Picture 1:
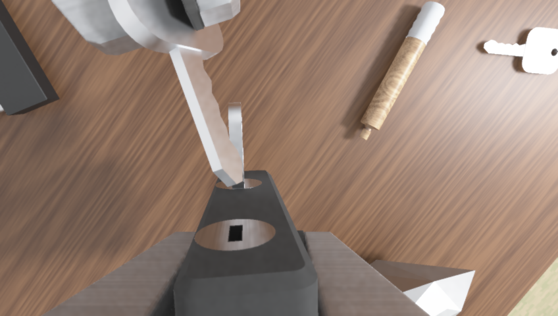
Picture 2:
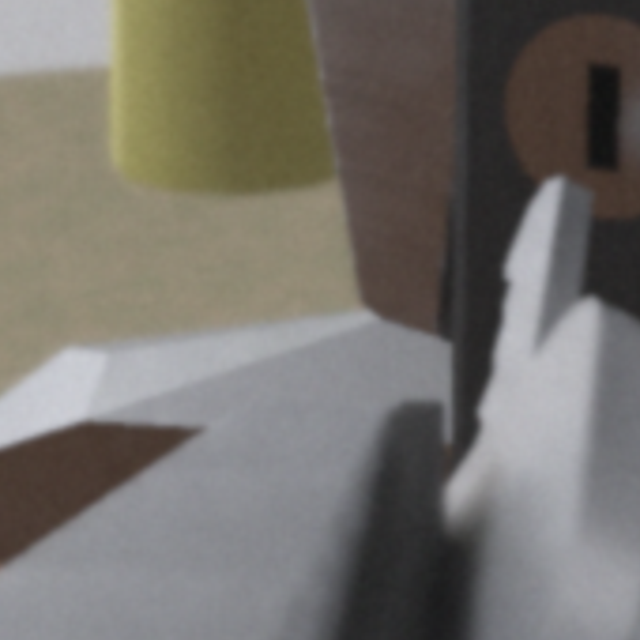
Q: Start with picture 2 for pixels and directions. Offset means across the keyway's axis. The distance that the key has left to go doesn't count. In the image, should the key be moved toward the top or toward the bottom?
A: Top
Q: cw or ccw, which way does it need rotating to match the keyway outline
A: ccw
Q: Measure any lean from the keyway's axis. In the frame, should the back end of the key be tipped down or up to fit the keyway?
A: up
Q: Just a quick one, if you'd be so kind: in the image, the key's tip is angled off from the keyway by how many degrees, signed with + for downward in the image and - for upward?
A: -8°
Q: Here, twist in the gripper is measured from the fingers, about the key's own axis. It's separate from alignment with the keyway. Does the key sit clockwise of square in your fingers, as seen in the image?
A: Yes
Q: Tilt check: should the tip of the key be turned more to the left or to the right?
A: right
